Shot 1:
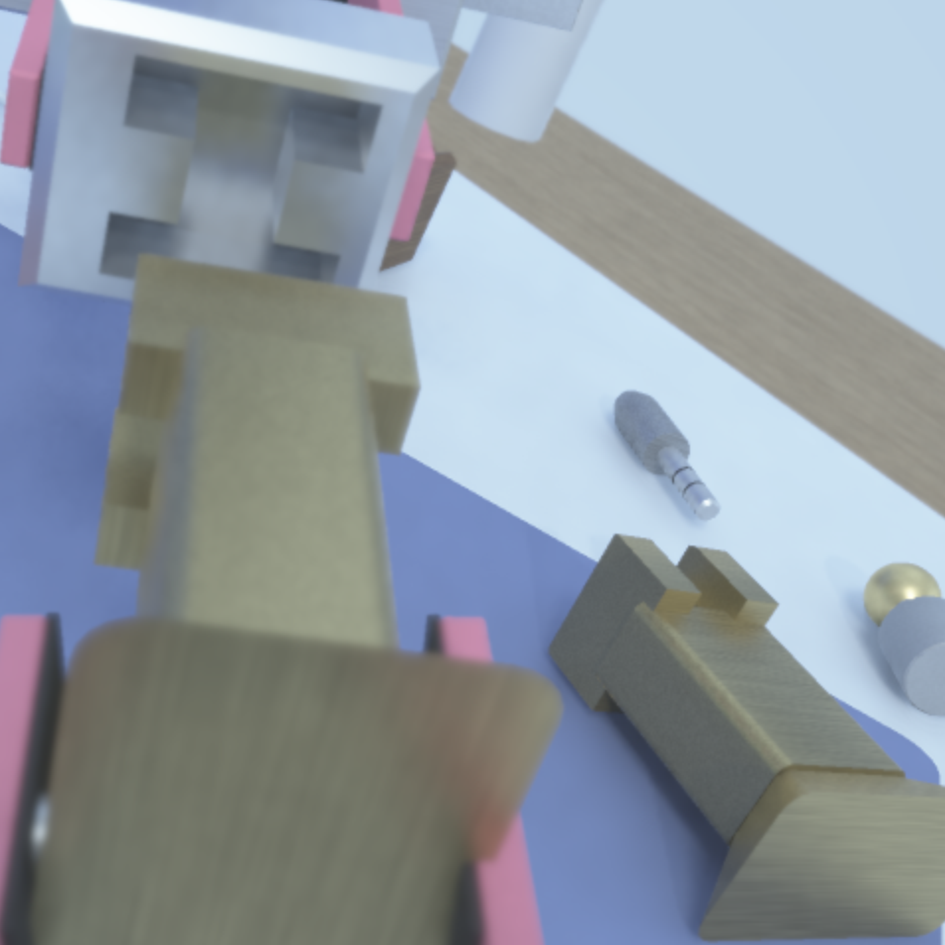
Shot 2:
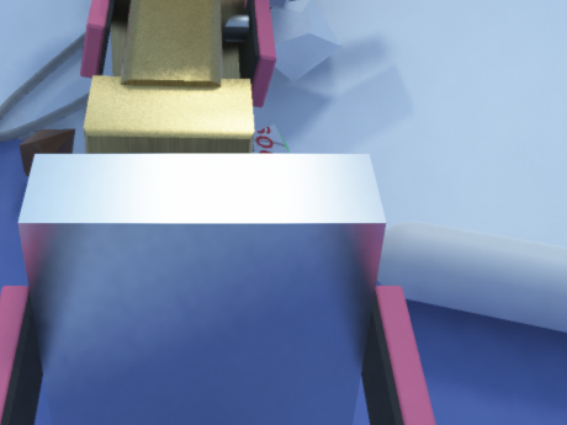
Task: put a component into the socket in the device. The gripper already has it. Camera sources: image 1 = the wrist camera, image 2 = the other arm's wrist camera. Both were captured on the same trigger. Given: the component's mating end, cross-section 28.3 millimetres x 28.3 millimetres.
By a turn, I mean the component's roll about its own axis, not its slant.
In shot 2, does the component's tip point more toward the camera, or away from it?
Toward
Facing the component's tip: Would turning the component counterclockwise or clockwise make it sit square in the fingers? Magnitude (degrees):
Clockwise, 10°
